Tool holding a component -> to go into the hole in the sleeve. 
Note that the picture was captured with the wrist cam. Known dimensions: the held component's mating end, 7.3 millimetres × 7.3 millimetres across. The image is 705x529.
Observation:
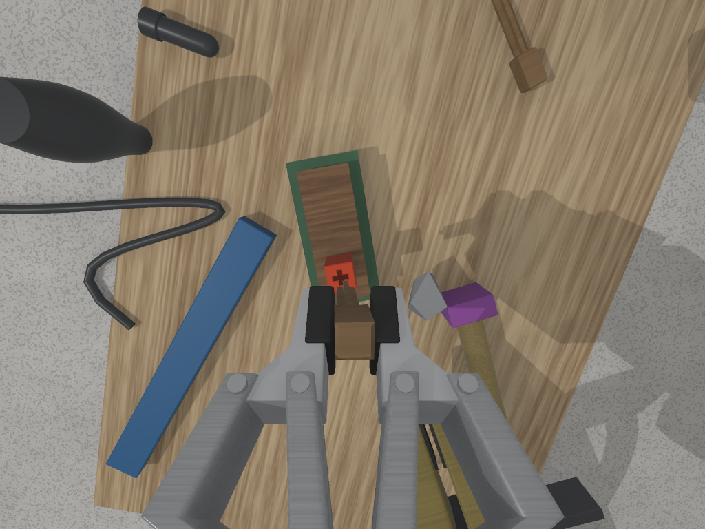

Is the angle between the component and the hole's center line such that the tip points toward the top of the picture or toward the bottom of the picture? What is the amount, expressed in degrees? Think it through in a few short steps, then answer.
Tip at [345, 289]
50 mm back along its center line: [353, 332]
If it were straight, that would be at [344, 341]
The difference has a component of 8.5 px toward the top of the picture
At about 3.35 px/mm, that's 8.5 / 3.35 = 2.5 mm
Its rear end leans asin(2.5 / 50) = 3° that way, so its tip points toward the bottom of the picture
Final answer: 3° down

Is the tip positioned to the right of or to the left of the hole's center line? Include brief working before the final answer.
Tip at [345, 289], hole at [340, 277]
Gap along the axis ≈ 19.3 mm
Pushed straight in, it lands at [345, 277]
Its miss has a component of 4.7 px to the right
Scale that way ≈ 2.14 px/mm
Offset = 4.7 / 2.14 = 2.2 mm
Final answer: Right

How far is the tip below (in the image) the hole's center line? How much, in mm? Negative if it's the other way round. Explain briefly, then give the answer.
Tip at [345, 289], hole at [340, 277]
Gap along the axis ≈ 19.3 mm
Pushed straight in, it lands at [345, 277]
Its miss has a component of 0.6 px toward the top of the picture
Scale that way ≈ 2.07 px/mm
Offset = 0.6 / 2.07 = 0.3 mm
Final answer: -0.3

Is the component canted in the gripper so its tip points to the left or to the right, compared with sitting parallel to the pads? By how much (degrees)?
4° left

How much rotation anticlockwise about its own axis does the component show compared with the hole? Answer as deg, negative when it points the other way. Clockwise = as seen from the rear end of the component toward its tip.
-10

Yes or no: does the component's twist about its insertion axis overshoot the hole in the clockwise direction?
Yes

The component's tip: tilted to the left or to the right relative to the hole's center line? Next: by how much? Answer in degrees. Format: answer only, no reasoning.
3° left

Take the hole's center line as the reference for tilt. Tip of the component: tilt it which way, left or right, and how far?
3° to the right
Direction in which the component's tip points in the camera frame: [-0.06, -0.17, 0.98]
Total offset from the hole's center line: 2.2 mm
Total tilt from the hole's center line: 4°
